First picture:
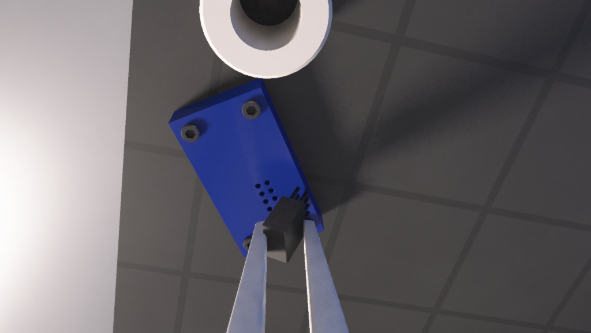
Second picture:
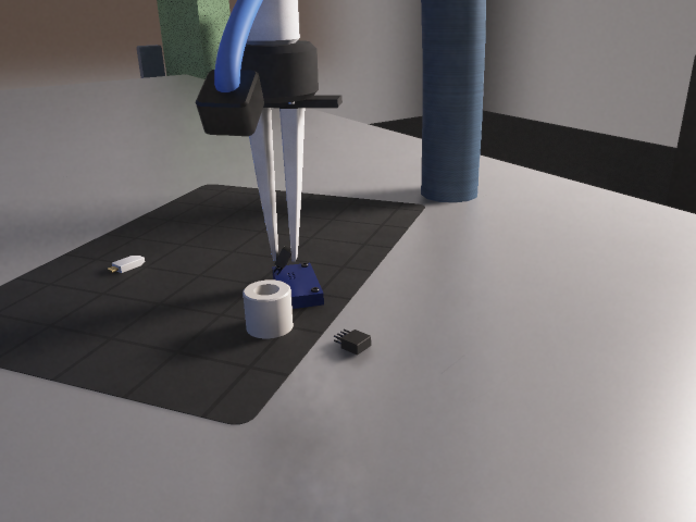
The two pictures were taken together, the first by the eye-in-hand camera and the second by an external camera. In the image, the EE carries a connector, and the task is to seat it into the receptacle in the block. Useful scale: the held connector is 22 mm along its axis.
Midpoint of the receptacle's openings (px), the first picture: (268, 196)
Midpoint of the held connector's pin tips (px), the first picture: (303, 200)
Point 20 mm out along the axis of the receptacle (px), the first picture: (267, 229)
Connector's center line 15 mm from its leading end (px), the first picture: (284, 229)
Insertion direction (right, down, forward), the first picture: [-0.03, -0.48, 0.88]
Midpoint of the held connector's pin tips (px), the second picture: (276, 272)
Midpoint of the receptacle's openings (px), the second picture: (291, 275)
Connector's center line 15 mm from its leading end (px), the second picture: (284, 256)
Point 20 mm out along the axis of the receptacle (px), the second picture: (289, 253)
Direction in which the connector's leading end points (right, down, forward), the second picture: [-0.45, 0.86, 0.24]
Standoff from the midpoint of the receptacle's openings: 2 mm
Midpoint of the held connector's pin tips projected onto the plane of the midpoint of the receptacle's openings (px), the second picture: (276, 274)
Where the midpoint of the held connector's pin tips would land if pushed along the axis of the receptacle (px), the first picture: (303, 196)
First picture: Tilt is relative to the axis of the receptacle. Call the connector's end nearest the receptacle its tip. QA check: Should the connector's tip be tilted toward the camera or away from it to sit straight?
The tip should be tilted 12° away from the camera.
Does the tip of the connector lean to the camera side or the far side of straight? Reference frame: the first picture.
It leans to the camera side, by 12°.
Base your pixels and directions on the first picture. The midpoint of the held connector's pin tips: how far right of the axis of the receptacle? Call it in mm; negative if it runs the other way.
12
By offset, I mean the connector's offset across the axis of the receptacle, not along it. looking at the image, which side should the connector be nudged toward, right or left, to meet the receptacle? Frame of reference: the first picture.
left
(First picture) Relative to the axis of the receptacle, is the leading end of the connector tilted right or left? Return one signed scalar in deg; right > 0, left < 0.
27
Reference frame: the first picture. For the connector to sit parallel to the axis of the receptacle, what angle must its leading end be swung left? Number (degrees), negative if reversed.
27
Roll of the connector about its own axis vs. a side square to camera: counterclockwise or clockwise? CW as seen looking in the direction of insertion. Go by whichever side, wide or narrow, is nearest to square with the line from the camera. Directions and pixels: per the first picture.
Counterclockwise
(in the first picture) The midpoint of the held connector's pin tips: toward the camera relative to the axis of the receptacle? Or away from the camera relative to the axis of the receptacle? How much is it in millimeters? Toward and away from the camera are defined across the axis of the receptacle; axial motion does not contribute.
Away, 1 mm
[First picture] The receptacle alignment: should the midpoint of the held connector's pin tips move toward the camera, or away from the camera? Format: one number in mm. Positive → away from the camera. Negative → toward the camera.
-1
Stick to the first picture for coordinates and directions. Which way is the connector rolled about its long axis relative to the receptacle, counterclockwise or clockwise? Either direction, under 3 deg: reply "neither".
Clockwise
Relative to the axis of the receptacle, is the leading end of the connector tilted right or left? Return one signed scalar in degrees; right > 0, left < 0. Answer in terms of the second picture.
-29
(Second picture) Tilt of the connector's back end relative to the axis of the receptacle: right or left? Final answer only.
Right
